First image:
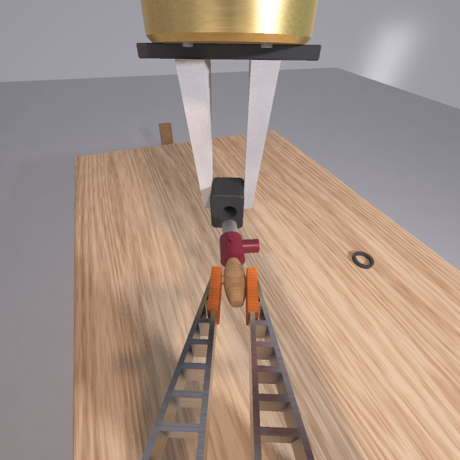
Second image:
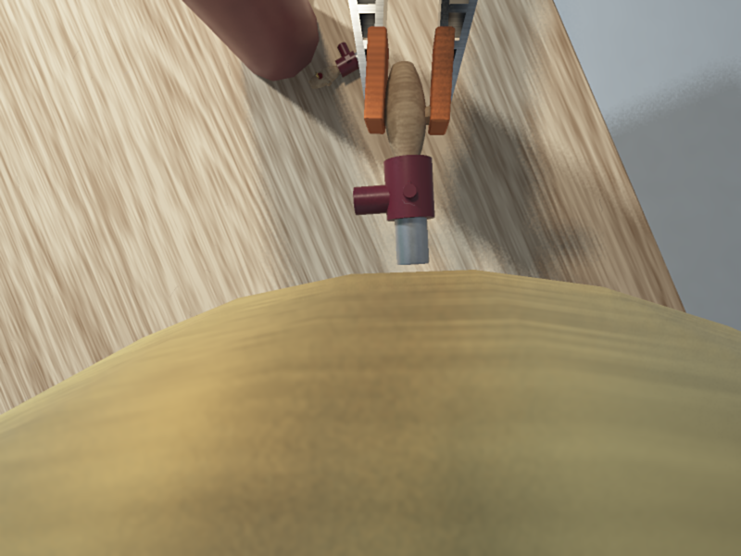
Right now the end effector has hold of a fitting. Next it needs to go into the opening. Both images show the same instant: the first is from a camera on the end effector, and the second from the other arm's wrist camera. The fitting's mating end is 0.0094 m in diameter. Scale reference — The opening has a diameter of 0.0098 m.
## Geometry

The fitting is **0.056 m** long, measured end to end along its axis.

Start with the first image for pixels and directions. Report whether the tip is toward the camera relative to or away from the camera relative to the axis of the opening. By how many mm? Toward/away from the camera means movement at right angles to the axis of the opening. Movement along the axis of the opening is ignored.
Away, 3.9 mm
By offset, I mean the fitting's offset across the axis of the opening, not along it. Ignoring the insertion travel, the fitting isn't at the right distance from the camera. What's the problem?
It's too far from the camera.
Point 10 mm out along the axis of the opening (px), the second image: (413, 257)
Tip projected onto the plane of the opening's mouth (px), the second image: (411, 291)
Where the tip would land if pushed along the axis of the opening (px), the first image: (229, 216)
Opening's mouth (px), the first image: (229, 212)
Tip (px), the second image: (413, 264)
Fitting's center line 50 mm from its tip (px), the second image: (403, 88)
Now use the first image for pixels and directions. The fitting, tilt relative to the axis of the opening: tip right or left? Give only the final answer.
Left
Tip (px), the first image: (229, 224)
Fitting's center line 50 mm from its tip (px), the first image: (236, 292)
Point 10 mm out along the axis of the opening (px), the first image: (229, 222)
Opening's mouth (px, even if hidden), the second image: (412, 293)
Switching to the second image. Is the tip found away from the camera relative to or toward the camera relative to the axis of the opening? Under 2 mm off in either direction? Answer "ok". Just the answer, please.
Away
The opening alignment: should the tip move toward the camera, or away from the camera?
Toward
